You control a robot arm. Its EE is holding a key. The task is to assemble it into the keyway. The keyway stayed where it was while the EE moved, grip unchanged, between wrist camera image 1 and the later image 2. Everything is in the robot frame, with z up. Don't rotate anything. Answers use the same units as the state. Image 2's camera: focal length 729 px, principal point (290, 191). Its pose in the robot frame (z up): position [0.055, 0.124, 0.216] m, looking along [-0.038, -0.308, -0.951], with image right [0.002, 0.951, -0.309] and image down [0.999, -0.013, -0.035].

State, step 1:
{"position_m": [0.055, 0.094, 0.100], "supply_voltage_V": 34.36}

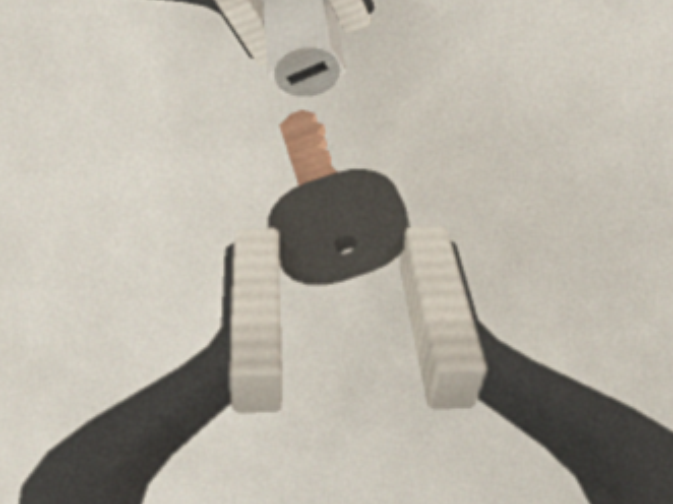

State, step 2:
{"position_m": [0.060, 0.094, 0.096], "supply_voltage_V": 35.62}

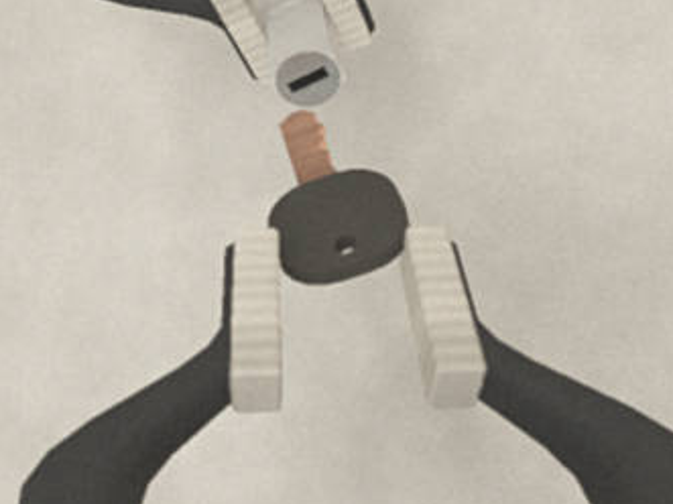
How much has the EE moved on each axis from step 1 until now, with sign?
[0.005, 0.000, -0.004]
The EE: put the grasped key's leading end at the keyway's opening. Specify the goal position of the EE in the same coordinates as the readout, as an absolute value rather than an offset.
[0.051, 0.094, 0.088]
